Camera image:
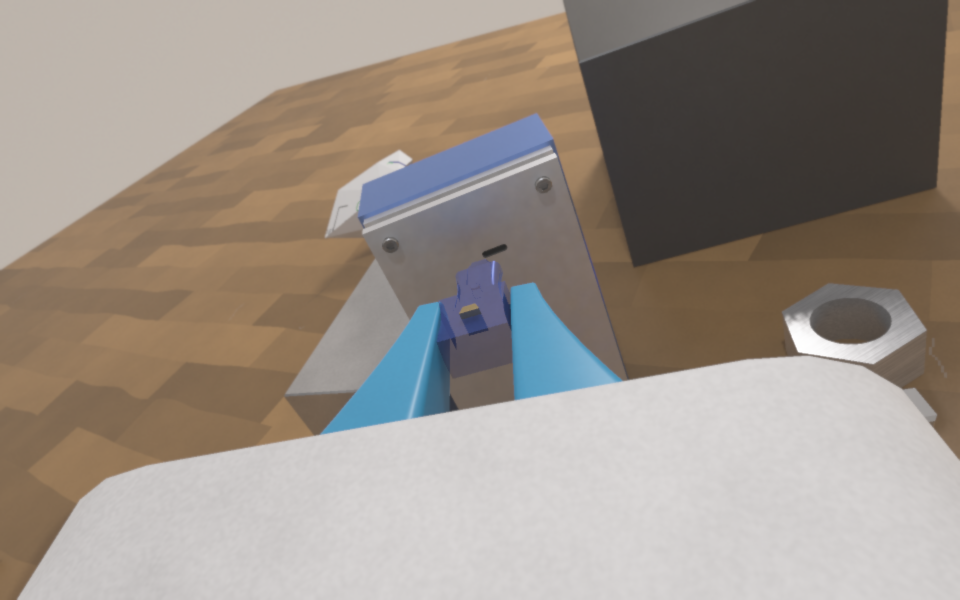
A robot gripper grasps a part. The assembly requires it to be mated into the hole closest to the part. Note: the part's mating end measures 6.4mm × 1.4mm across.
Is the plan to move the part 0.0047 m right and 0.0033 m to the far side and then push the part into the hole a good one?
Not yet. Tilt the part's back end 6° right, pivoting on its leading end. Then make that move, and guide it straight in.
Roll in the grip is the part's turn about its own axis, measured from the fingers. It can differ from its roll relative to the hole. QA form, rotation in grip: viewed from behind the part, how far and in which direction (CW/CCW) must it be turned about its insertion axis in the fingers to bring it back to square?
6° CW
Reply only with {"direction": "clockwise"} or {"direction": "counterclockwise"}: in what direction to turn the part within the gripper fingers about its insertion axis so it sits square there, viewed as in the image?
{"direction": "clockwise"}
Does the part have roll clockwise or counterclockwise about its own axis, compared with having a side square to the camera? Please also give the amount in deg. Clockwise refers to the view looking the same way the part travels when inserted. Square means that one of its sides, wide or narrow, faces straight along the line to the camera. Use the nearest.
20° counterclockwise
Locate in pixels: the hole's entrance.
[494, 250]
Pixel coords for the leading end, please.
[479, 262]
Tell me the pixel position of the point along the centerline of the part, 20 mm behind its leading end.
[479, 308]
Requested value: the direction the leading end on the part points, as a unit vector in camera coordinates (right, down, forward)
[0.00, -0.58, 0.81]
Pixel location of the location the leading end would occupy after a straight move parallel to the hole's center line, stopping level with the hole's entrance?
[475, 244]
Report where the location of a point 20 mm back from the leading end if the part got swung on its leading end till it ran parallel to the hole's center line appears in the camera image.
[488, 304]
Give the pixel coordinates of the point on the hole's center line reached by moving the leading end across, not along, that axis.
[499, 268]
